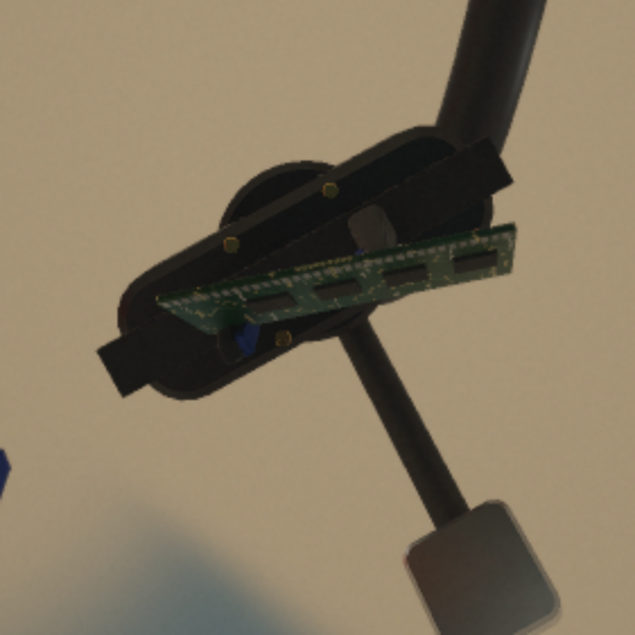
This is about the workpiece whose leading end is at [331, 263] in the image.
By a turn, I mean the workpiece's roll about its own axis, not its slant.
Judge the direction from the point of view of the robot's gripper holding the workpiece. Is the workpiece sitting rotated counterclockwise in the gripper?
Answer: yes

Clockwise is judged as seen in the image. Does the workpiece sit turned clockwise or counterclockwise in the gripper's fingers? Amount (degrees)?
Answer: 18 degrees clockwise

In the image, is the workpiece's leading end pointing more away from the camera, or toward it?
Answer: toward
